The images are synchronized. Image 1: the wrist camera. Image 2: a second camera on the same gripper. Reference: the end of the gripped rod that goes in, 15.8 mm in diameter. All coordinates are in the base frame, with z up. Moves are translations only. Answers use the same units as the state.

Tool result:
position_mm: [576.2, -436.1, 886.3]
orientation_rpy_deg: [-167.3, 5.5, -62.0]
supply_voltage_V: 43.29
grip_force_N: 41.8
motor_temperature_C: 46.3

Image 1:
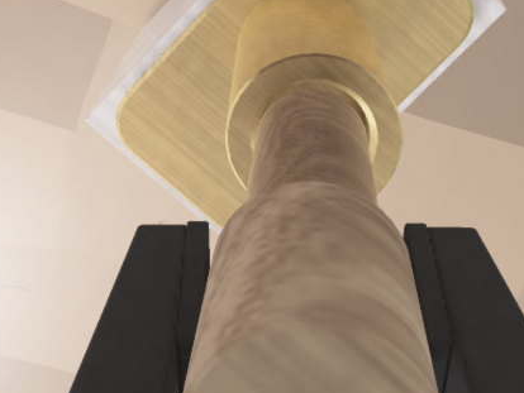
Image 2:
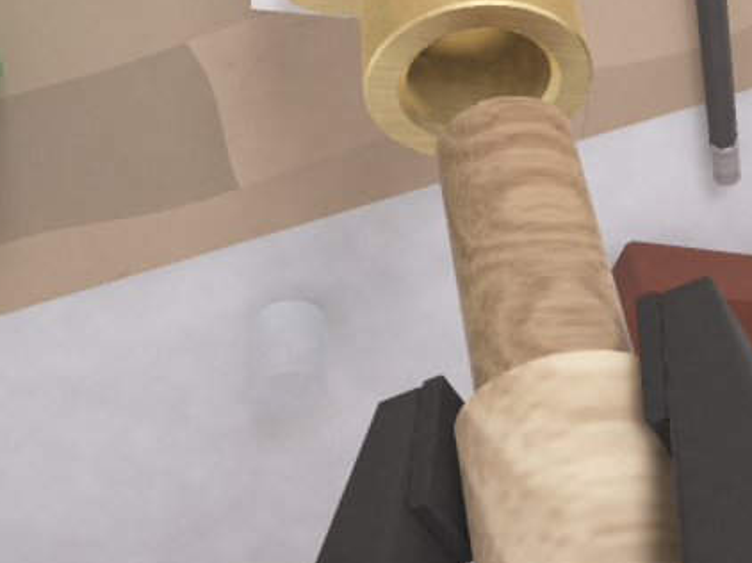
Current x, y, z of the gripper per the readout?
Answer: [576.2, -436.1, 886.3]
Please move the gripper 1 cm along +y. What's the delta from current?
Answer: [0.0, 10.0, 0.0]
